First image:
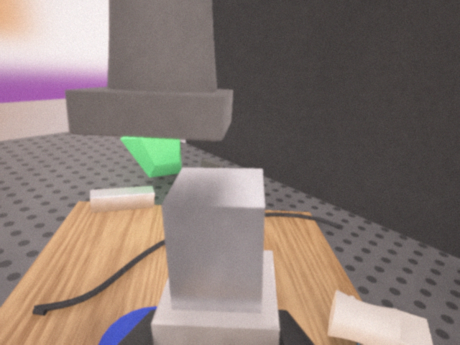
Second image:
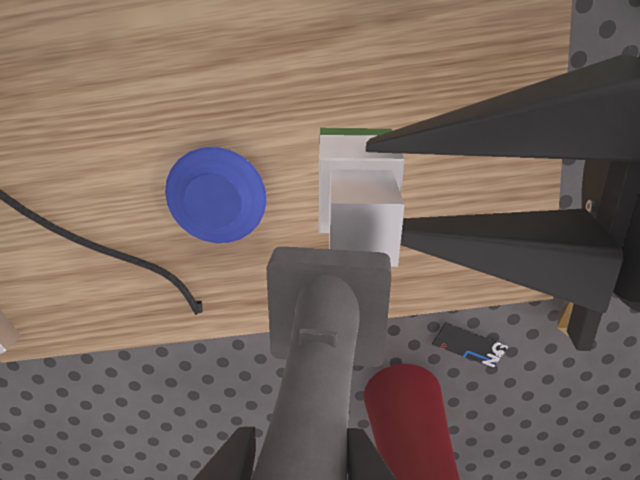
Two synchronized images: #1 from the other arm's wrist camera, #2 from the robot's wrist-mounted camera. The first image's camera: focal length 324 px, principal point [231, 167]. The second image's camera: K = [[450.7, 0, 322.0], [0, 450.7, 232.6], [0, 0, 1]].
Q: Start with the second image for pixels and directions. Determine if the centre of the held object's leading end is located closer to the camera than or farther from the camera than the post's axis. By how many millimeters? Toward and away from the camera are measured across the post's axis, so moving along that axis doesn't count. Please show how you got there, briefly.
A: The second image: leading end at [330, 298], post at [365, 236]
The first image: leading end at [163, 125], post at [217, 184]
Let g be the gap along the axis, d the offset away from the second image's camera, and s the offset to the right in the second image
s ≈ -11.4 mm
In the second image it looks 16.0 mm out along the axis: 0.49 g + 0.87 d + 0.08 s = 16.0
In the first image it looks 14.9 mm out along the axis: 0.91 g + 0.01 d - 0.41 s = 14.9
Solving: g = 11.1 mm, d = 13.2 mm
So: 13.2 mm farther

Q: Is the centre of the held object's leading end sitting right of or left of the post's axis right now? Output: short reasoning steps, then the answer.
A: Leading end at [330, 298], post at [365, 236]
Gap along the axis ≈ 11.1 mm
Pushed straight on, it lands at [330, 276]
Its miss has a component of 38.3 px left
Scale that way ≈ 3.36 px/mm
Offset = 38.3 / 3.36 = 11.4 mm
So: left

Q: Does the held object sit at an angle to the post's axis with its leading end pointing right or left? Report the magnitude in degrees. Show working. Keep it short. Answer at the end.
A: Leading end at [330, 298]
50 mm back along its center line: [305, 451]
If it were straight, that would be at [331, 460]
The difference has a component of 24.3 px left
At about 5.37 px/mm, that's 24.3 / 5.37 = 4.5 mm
Its rear end leans asin(4.5 / 50) = 5° that way, so its leading end points right
So: 5 degrees right

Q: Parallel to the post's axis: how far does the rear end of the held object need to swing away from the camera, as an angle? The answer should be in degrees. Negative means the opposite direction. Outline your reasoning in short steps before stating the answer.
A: If it were straight, the held object would be seen about 37° from end-on
It's seen about 35° from end-on
Its rear end leans 37 - 35 = 2° closer to the camera, so its leading end points farther from the camera
So: 2

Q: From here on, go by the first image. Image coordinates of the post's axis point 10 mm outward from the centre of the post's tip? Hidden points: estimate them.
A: [216, 142]

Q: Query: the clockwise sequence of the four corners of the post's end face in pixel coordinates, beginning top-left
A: [182, 167], [262, 168], [264, 207], [161, 205]

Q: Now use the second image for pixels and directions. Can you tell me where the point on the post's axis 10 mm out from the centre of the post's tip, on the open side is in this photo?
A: [368, 253]

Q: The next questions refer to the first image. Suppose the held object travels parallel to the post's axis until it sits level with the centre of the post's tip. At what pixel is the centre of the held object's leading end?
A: [167, 167]

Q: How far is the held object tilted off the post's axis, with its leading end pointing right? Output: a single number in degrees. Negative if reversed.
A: -3

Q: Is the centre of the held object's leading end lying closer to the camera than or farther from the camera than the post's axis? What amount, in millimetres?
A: 12.7 mm farther

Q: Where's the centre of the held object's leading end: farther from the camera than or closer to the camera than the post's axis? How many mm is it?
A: 12.7 mm farther
